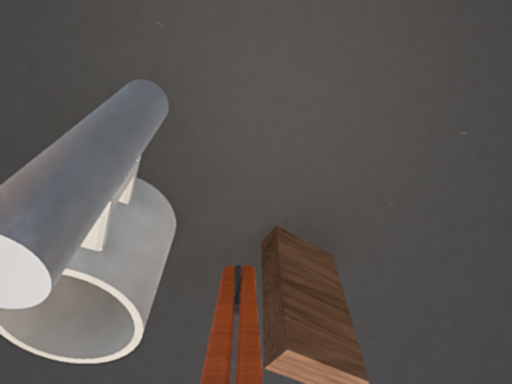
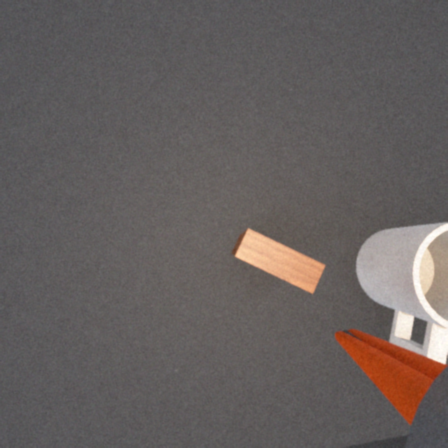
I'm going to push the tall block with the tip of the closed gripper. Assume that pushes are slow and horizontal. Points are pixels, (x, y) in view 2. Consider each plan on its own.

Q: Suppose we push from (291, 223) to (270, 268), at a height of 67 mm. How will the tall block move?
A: It starts to tip over.

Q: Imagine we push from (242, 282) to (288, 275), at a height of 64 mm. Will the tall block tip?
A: Yes
